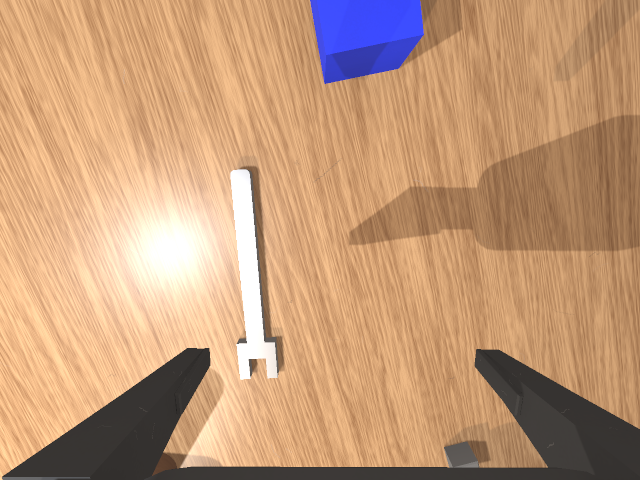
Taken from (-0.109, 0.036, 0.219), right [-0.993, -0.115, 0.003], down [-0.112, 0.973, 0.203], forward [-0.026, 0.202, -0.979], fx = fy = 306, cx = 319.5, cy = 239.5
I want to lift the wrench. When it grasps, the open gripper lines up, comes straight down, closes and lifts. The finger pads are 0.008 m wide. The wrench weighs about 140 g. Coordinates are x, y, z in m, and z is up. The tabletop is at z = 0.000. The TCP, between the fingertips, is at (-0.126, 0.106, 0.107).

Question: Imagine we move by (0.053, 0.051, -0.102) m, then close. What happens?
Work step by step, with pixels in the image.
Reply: Open fingertips: (184, 331) and (324, 331)
Their height above the table: 0.005 m
Way in: clear.
The fingers overlap it by 0.003 m from their tips.
Width at the pads: 0.013 m
Once gripped, the pads press on it head-on.
Weight: about 140 g
Center of mass: (252, 289), 0.034 m horizontally from the middle of where it's gripped
The pads can hold that.
Answer: It's held firmly, and lifts cleanly.

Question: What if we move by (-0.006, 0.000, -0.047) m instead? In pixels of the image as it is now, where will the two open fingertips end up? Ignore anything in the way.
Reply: (251, 308) and (443, 309)

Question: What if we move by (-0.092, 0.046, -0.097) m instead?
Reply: (374, 348) and (516, 349)
